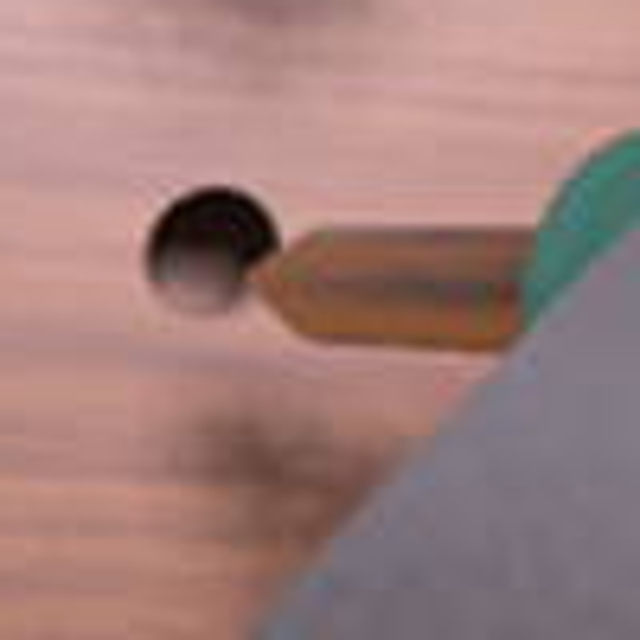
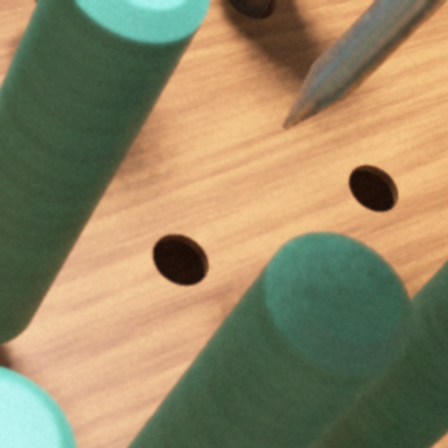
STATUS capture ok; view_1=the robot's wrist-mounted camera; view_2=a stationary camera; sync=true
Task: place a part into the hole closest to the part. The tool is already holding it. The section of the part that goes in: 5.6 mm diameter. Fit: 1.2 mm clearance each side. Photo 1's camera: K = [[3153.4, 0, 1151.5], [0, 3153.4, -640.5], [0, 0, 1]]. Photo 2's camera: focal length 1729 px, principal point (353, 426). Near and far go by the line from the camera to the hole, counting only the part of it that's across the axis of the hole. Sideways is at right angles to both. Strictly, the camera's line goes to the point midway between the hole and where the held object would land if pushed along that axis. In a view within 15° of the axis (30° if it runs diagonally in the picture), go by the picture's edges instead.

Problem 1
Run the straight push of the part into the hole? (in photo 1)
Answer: No. Swing the part's tail end 22 deg left, pivoting on its leading end. Move the part 1.4 mm up in the image. Then guide it straight in.
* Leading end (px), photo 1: (251, 280)
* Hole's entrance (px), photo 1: (213, 253)
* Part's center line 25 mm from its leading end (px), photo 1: (503, 289)
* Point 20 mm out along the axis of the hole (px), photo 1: (233, 252)
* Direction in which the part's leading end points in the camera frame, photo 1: [-0.65, 0.20, 0.73]
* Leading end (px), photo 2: (285, 126)
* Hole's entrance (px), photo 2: (180, 259)
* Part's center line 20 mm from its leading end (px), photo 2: (399, 11)
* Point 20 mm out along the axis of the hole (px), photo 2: (235, 178)
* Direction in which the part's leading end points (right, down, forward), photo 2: [-0.65, 0.54, 0.54]
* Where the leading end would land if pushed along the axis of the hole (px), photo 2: (187, 267)
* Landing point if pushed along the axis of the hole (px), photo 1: (214, 277)
